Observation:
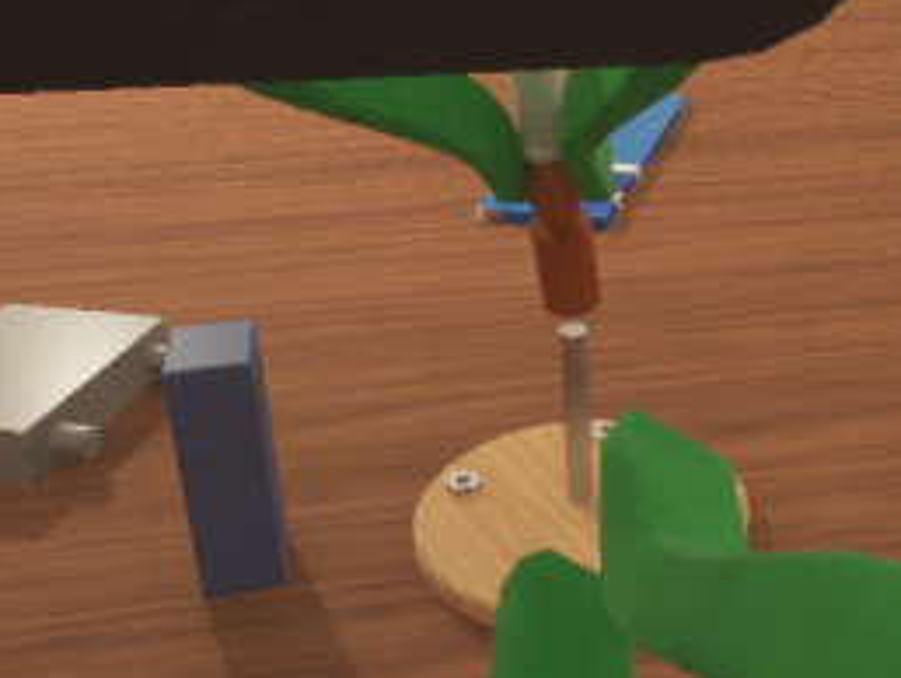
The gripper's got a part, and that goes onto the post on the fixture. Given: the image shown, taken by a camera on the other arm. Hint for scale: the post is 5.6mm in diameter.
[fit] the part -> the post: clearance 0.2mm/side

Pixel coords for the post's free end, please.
[573, 330]

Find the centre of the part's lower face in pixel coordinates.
[572, 299]

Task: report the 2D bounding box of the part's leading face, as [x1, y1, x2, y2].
[543, 281, 601, 318]

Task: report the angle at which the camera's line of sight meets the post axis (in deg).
62

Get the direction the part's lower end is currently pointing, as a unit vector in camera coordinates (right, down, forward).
[0.06, 0.80, 0.60]

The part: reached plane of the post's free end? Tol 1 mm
No

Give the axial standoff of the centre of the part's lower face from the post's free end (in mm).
8.1

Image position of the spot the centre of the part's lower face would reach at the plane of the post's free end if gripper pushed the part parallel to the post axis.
[574, 337]

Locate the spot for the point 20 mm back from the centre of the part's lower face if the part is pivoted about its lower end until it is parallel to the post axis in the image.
[568, 202]

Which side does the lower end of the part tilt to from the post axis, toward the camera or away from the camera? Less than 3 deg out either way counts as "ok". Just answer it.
Away

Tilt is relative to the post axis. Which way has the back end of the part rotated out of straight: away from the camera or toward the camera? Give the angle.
Toward the camera, 12°

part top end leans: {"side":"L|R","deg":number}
{"side":"L","deg":5}

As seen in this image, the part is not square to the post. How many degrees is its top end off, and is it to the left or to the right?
5 degrees, to the left

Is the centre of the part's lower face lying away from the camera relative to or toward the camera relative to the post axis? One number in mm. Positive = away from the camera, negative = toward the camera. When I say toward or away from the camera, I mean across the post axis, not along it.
-3.3

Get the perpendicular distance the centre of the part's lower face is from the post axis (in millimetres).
3.3
